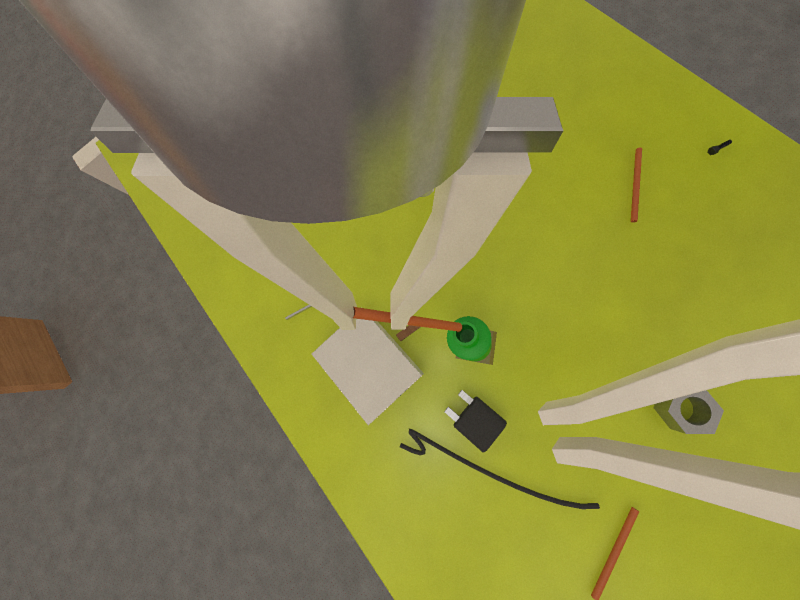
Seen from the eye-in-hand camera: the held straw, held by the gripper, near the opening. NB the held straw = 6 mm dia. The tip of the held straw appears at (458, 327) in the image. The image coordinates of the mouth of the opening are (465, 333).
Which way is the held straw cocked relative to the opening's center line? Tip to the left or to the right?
Right

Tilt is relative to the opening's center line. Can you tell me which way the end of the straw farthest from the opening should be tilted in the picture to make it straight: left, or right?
Right
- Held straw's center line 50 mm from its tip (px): (404, 319)
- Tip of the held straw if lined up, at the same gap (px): (464, 333)
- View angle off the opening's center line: 7°

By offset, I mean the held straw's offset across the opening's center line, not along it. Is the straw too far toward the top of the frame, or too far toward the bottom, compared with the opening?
Too far toward the top

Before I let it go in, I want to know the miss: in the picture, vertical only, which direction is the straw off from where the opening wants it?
Up
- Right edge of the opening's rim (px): (474, 333)
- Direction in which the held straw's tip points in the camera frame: [0.76, 0.14, 0.63]
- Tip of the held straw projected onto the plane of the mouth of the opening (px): (458, 327)
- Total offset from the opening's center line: 6.0 mm
